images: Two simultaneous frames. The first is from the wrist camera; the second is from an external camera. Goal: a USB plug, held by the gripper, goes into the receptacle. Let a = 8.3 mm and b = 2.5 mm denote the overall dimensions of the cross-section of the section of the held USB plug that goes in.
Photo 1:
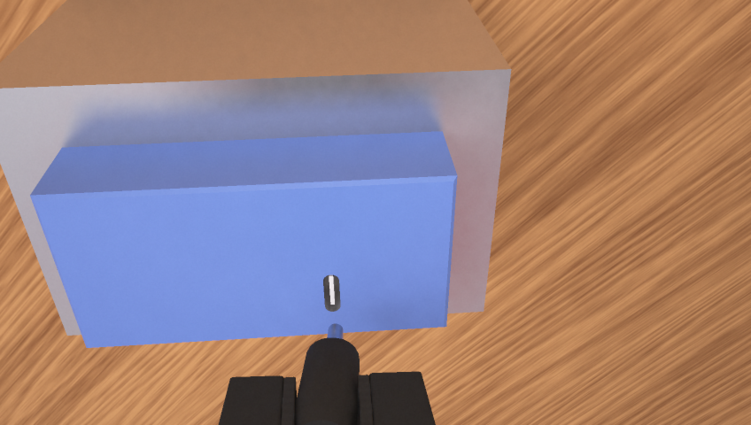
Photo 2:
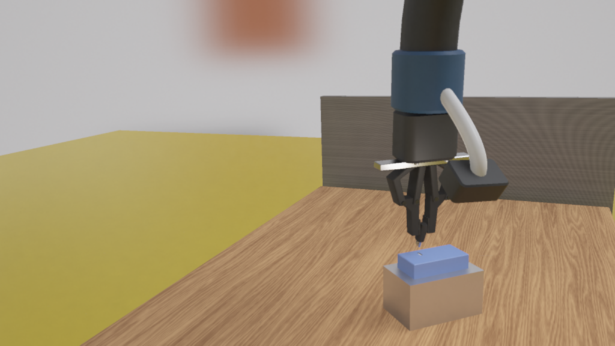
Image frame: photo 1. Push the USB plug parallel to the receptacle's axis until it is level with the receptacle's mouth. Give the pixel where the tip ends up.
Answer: [334, 310]
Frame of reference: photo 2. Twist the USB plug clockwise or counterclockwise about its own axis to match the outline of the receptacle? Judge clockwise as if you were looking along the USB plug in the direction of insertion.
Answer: Counterclockwise
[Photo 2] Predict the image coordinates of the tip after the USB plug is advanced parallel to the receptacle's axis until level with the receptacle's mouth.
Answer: [417, 252]
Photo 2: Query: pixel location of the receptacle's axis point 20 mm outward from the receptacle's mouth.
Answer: [420, 235]
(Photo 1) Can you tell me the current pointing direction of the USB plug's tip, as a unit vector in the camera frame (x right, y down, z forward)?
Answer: [0.01, -0.29, 0.96]
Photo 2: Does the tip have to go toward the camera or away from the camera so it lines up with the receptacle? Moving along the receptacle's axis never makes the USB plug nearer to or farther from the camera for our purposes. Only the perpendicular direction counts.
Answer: Toward
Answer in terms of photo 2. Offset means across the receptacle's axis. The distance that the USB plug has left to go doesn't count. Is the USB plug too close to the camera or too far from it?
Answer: Too far
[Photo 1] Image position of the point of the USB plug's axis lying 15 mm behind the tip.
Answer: [328, 394]
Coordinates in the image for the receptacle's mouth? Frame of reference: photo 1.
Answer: [331, 293]
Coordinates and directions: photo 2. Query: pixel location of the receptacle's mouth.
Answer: [419, 253]
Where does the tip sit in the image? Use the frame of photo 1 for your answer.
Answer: [335, 345]
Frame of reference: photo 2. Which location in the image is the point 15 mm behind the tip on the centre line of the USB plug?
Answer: [421, 233]
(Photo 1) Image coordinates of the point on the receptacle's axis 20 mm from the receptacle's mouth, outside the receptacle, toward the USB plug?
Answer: [334, 382]
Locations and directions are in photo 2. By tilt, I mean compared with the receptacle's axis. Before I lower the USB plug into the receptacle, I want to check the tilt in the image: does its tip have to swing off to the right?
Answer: Yes
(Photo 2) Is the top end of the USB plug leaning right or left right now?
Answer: Right
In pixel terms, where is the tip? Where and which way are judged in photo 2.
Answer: [417, 245]
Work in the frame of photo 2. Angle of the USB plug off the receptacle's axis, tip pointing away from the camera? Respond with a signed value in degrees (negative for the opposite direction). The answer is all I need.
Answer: 13
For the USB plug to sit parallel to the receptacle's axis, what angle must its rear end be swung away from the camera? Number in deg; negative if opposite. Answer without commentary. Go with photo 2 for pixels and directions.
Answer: 13
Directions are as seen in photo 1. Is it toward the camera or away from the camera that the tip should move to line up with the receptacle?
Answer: Toward
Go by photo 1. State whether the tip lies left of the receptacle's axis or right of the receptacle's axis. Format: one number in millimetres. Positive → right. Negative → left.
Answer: 0.4
